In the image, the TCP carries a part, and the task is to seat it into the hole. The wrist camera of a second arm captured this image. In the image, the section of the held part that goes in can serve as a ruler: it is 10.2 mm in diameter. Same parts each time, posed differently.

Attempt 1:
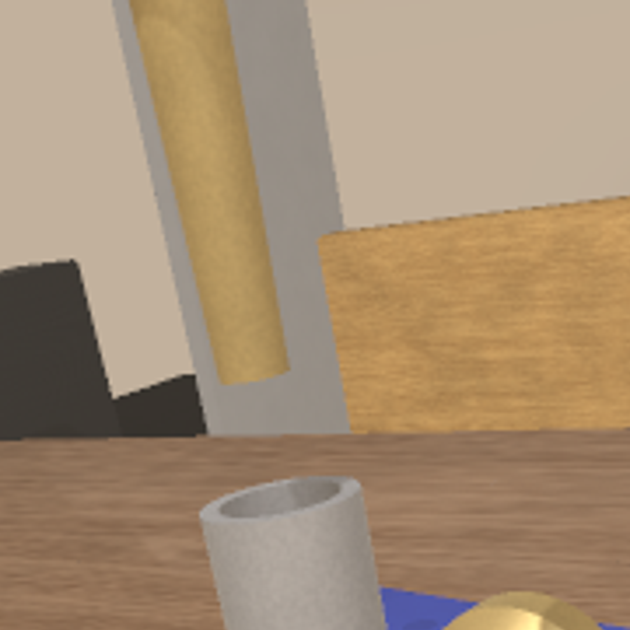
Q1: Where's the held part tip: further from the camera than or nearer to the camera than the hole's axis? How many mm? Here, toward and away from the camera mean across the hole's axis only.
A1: 0.0 mm
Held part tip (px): (254, 375)
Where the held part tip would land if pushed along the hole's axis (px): (280, 498)

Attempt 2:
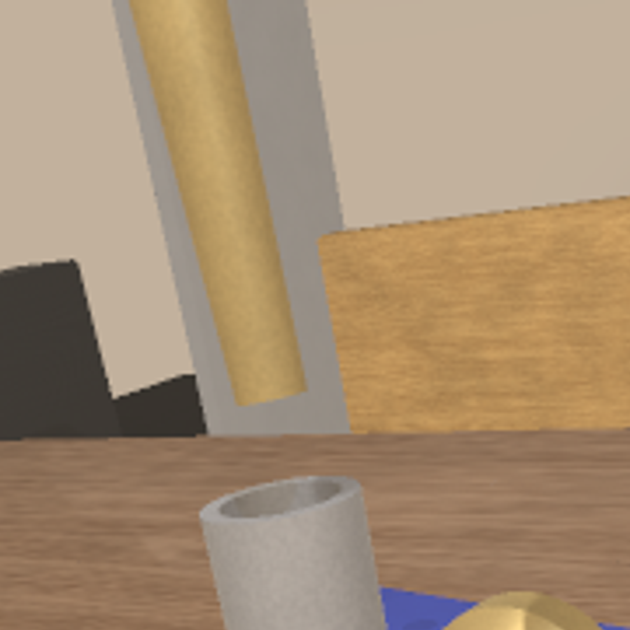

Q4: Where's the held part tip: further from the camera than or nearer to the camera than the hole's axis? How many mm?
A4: Nearer, 4.2 mm
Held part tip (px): (272, 398)
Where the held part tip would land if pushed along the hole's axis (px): (293, 504)

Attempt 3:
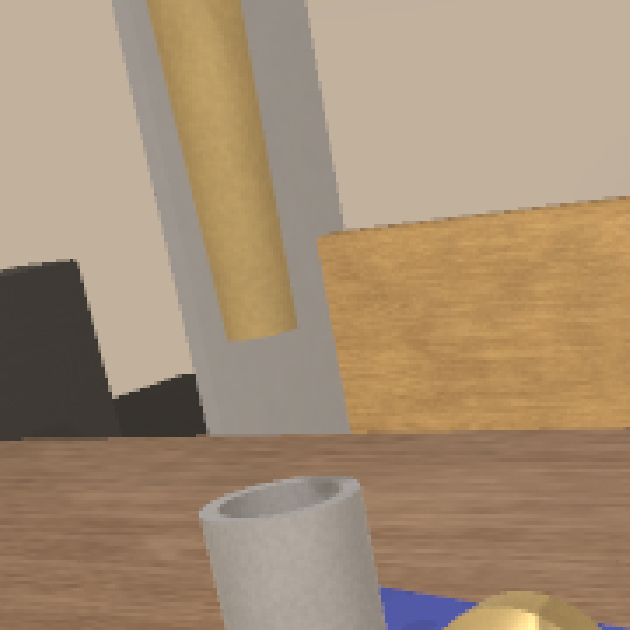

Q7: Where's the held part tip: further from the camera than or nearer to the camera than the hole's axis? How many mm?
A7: Further, 0.9 mm
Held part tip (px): (262, 333)
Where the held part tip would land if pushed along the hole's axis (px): (295, 494)

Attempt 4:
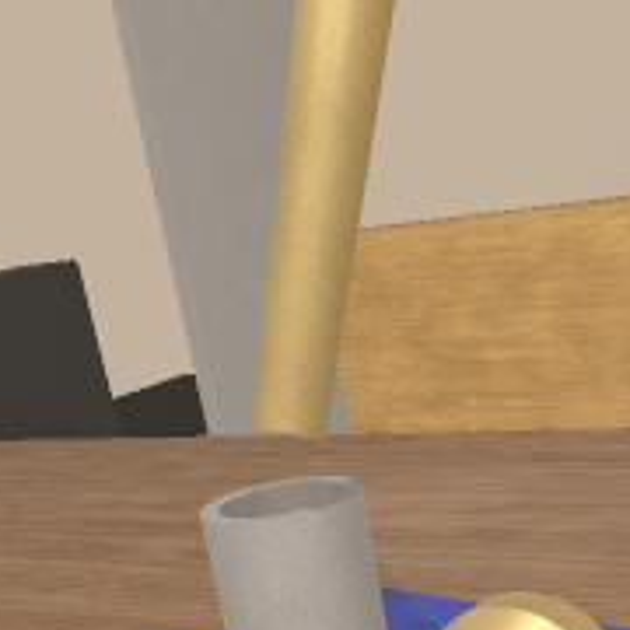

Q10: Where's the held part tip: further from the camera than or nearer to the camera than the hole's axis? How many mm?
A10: Nearer, 8.1 mm
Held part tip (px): (288, 434)
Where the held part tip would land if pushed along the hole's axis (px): (303, 511)

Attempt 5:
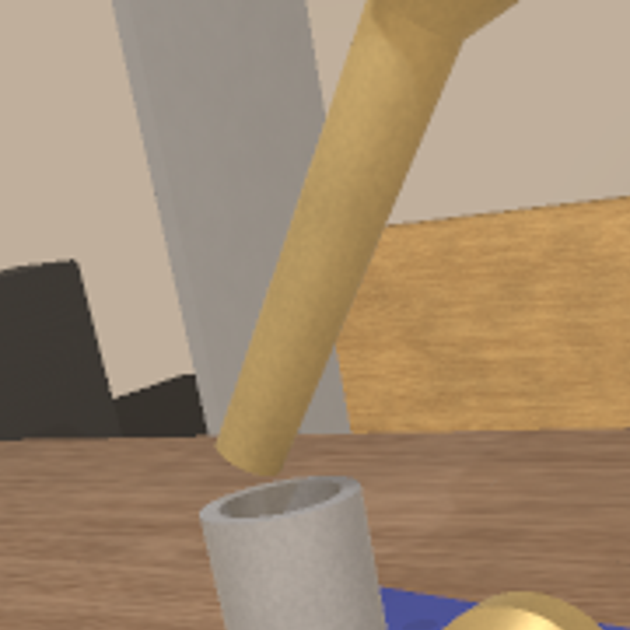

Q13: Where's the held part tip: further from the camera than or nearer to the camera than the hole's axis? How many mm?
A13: Further, 1.6 mm
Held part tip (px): (249, 456)
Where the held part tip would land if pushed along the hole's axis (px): (258, 500)

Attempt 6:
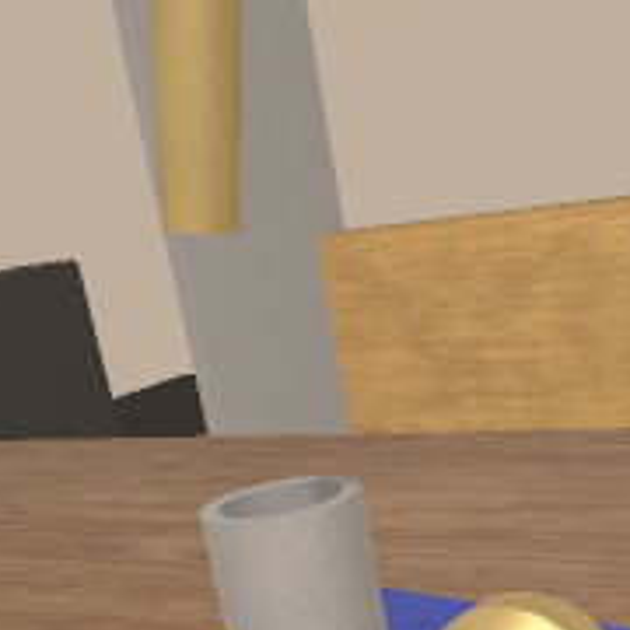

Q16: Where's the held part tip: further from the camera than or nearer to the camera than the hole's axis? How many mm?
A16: Nearer, 5.8 mm
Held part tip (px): (200, 232)
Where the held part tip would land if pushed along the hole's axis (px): (260, 514)

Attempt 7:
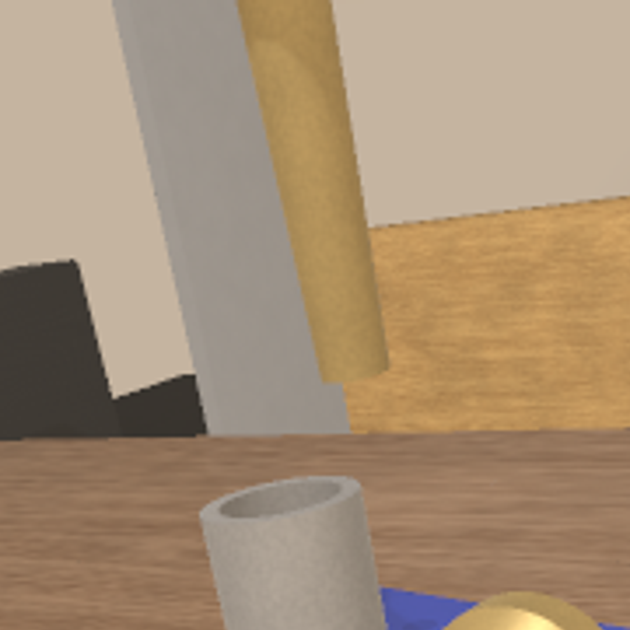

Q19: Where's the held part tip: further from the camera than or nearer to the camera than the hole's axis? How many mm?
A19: Further, 2.0 mm
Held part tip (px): (355, 374)
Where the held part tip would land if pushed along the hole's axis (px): (374, 477)

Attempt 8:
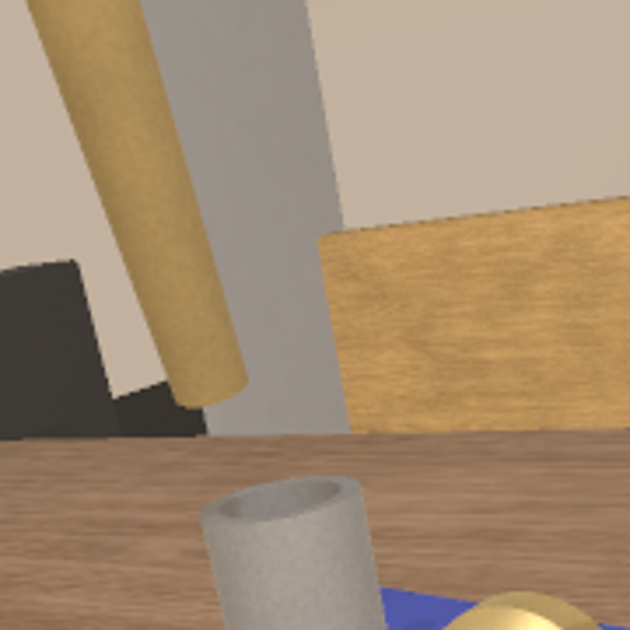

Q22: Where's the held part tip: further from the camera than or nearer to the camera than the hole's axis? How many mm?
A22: Nearer, 9.8 mm
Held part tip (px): (211, 388)
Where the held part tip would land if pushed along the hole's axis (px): (242, 526)
